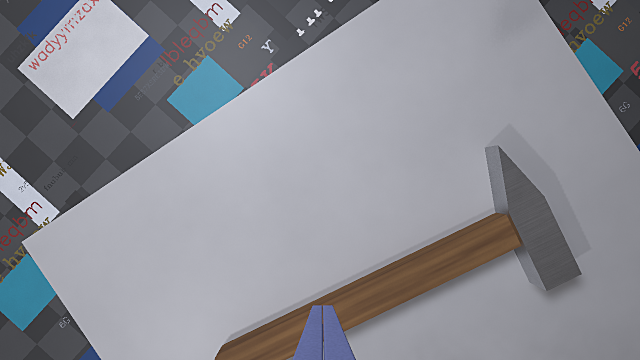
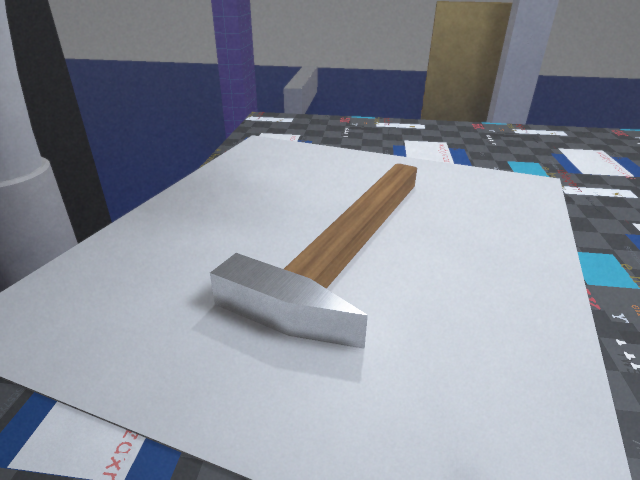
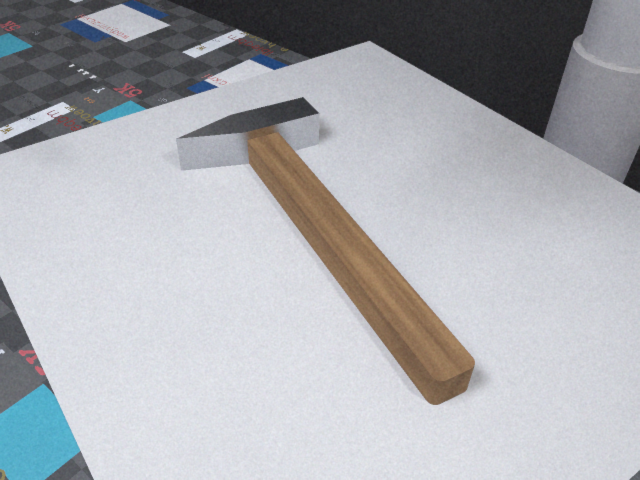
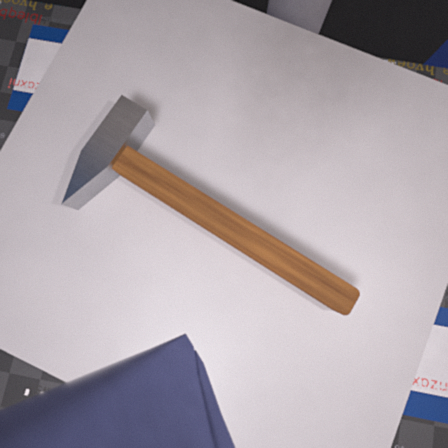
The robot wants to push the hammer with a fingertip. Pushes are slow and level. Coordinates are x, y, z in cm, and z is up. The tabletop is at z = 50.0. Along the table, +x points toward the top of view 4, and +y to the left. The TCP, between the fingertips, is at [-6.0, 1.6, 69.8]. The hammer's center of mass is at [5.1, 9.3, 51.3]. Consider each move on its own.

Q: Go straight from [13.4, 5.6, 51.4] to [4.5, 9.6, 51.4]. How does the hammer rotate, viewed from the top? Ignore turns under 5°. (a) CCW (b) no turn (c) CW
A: b

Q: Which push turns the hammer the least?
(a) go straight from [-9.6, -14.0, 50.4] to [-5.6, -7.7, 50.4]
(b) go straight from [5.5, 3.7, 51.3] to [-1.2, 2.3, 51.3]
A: (a)

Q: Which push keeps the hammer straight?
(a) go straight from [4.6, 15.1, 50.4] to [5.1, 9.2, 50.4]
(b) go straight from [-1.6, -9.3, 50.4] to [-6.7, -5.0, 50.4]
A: (a)

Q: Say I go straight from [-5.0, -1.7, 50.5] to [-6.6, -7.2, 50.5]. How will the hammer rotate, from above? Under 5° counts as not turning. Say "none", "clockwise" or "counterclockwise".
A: none

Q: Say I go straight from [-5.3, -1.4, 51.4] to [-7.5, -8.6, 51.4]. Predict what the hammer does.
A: It slides along with almost no turn.
